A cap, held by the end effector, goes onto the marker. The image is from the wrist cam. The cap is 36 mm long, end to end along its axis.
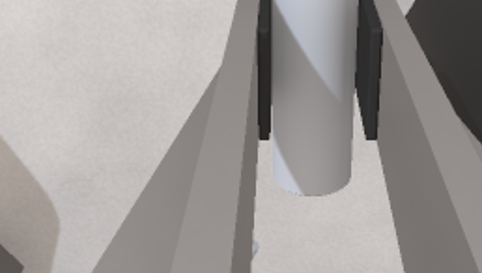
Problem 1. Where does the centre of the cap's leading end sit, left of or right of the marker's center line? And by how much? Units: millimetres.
1.5 mm right
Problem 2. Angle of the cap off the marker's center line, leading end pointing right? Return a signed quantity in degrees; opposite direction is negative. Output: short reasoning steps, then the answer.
Leading end at x=311, y=174
20 mm back along its center line: x=313, y=59
If it were straight, that would be at x=381, y=75
The difference has a component of 63.9 px left
At about 6.72 px/mm, that's 63.9 / 6.72 = 9.5 mm
Its rear end leans asin(9.5 / 20) = 28° that way, so its leading end points right
Final answer: 28
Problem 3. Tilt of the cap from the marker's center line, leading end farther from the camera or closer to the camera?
Farther
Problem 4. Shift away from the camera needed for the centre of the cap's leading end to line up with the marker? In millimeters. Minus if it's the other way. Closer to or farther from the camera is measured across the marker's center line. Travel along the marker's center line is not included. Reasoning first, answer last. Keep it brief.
Leading end at x=311, y=174, marker at x=251, y=243
Gap along the axis ≈ 14.1 mm
Pushed straight on, it lands at x=267, y=238
Its miss has a component of 13.3 px farther from the camera
Scale that way ≈ 3.35 px/mm
Offset = 13.3 / 3.35 = 4.0 mm
Final answer: -4.0
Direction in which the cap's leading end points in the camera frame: [0.00, 0.92, 0.39]
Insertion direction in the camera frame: [-0.51, 0.80, 0.32]
